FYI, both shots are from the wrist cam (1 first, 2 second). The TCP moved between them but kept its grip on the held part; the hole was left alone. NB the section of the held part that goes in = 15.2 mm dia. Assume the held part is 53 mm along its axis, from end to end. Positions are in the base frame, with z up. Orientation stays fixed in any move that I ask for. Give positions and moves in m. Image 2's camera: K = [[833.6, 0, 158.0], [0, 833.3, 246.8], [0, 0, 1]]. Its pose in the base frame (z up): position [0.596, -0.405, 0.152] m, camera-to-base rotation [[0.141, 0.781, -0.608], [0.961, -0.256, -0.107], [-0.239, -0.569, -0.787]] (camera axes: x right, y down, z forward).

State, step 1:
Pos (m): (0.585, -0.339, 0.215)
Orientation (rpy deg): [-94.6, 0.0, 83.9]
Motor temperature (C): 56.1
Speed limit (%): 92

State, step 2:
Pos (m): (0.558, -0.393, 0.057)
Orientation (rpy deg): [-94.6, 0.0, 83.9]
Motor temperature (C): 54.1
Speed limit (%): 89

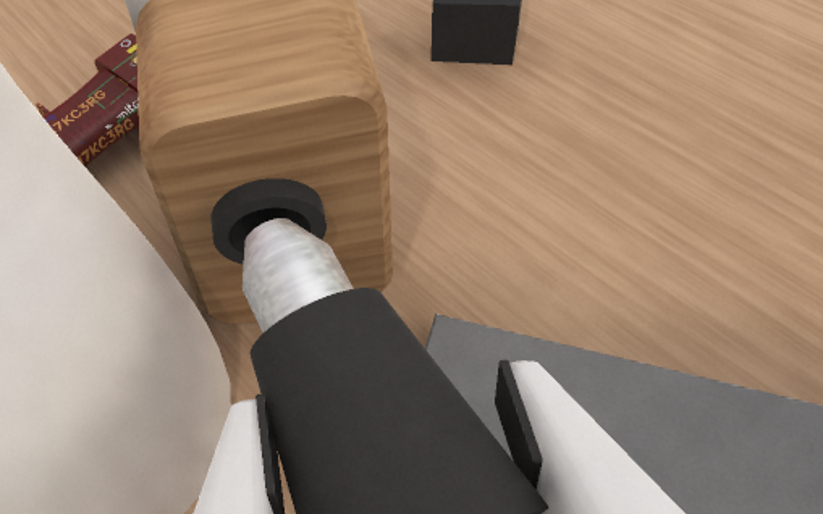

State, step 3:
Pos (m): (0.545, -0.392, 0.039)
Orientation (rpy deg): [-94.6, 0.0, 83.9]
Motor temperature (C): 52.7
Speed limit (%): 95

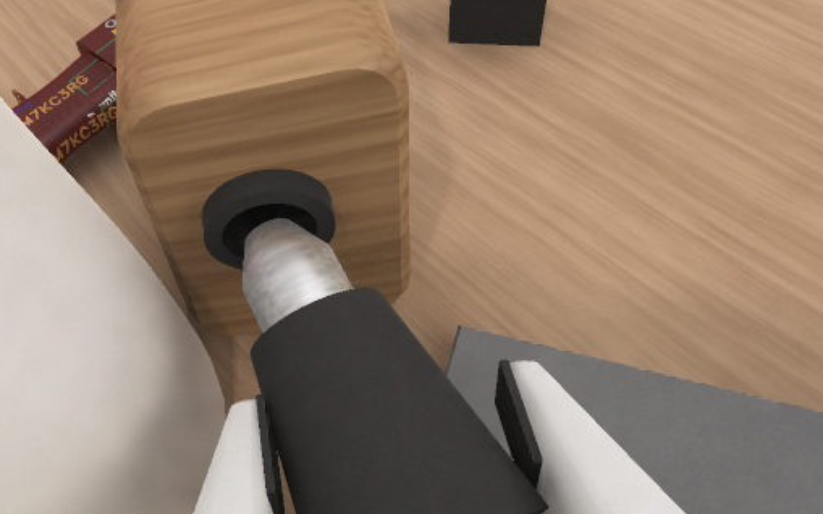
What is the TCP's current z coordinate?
0.039 m

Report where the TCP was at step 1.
(0.585, -0.339, 0.215)

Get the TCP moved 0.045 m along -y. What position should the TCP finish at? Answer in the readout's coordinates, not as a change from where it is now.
(0.545, -0.437, 0.039)
